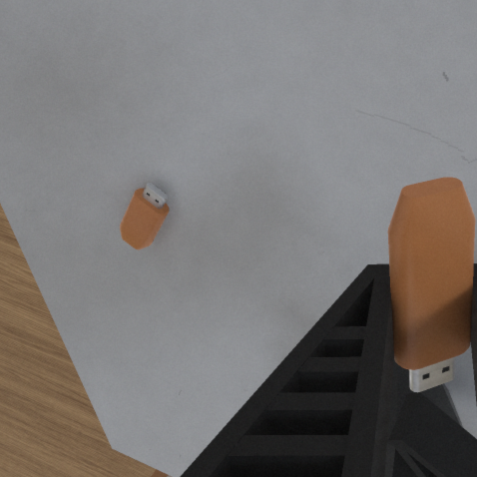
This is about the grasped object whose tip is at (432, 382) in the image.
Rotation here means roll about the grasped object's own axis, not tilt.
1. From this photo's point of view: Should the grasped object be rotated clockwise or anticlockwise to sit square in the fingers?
Clockwise
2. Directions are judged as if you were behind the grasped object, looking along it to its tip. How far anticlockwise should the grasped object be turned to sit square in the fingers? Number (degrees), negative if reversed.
-25.9
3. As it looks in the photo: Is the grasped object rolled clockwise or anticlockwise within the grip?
Anticlockwise
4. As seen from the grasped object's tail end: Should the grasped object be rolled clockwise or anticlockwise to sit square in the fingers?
Clockwise
